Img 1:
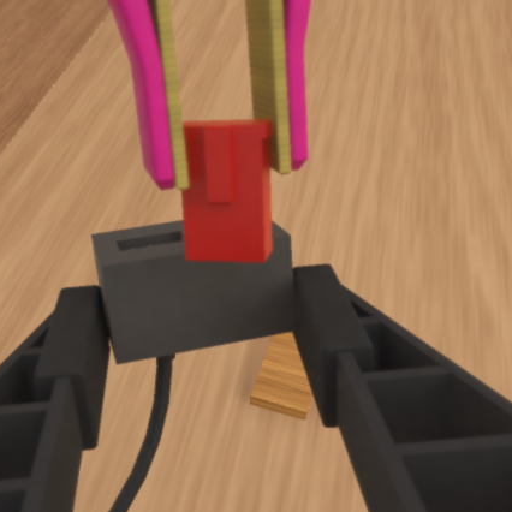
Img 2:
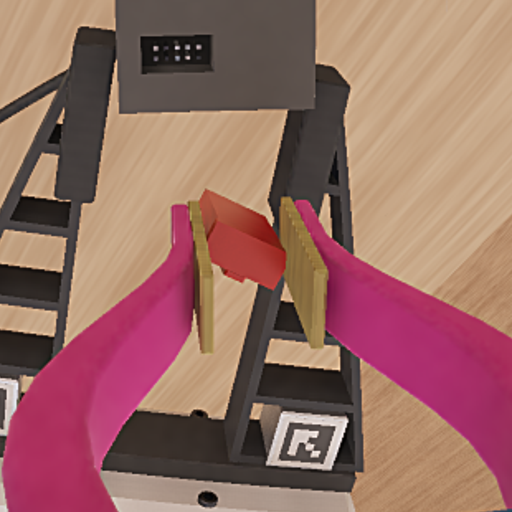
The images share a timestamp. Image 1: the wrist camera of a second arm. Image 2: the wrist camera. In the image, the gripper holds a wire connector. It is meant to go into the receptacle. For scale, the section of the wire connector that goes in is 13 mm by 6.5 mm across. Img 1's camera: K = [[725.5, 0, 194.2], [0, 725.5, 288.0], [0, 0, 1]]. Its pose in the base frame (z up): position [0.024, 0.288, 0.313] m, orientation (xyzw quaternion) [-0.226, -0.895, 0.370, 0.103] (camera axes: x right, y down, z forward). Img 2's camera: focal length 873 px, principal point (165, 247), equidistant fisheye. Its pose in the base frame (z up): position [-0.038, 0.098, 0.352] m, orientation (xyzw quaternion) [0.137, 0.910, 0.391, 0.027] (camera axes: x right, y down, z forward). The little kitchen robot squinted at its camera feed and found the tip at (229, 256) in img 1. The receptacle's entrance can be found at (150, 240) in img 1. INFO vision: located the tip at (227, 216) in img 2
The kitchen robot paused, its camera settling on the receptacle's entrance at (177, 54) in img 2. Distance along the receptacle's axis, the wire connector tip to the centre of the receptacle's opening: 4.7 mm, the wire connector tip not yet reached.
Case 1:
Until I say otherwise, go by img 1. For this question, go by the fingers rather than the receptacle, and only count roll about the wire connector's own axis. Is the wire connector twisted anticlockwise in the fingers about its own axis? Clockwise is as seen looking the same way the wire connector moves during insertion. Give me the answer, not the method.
no
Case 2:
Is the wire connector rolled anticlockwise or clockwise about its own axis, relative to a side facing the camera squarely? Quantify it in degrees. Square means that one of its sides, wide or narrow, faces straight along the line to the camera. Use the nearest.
clockwise, 14 degrees
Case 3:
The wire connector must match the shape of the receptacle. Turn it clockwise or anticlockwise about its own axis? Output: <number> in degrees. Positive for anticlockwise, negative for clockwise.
28
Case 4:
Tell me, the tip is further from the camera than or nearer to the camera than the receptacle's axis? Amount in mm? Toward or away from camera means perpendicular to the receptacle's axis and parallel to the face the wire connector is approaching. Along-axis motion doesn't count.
nearer, 28.7 mm
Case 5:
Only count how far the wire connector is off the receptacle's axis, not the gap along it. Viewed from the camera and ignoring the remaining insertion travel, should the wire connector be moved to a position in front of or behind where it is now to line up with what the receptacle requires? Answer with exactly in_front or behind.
behind
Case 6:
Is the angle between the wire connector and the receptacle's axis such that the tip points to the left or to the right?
left
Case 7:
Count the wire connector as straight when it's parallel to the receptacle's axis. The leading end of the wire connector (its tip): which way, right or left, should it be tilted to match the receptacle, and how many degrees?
Right, 3°
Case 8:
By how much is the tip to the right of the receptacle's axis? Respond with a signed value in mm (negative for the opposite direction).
13.8
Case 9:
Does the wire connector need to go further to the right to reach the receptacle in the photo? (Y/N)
N
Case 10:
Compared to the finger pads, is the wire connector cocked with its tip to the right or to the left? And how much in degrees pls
left, 3 degrees
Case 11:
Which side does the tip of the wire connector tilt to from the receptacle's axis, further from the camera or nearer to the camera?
nearer
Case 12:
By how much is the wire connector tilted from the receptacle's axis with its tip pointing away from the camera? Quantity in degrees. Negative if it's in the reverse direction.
-2
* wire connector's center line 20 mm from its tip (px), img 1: (224, 132)
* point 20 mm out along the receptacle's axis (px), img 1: (138, 142)
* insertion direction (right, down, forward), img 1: [0.10, 0.93, 0.36]
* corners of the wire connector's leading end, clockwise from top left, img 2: (205, 187), (265, 215), (249, 244), (189, 217)
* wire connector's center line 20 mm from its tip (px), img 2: (244, 253)
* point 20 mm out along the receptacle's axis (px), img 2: (182, 73)
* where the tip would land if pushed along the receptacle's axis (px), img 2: (225, 208)
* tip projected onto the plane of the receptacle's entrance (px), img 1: (231, 283)
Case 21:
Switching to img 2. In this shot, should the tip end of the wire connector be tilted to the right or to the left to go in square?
It should be tilted to the right.
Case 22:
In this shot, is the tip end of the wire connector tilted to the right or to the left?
It's tilted to the left.
